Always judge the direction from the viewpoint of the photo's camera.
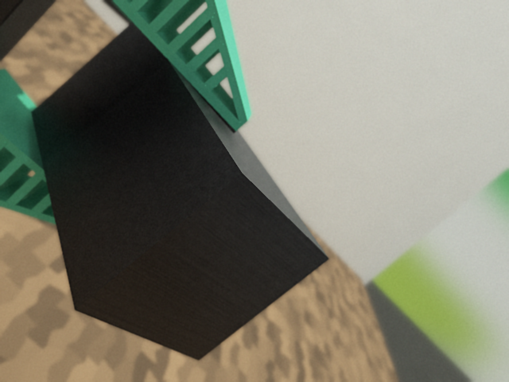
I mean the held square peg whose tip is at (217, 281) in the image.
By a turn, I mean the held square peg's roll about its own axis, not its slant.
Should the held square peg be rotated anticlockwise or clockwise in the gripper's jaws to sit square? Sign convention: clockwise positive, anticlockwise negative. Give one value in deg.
-7
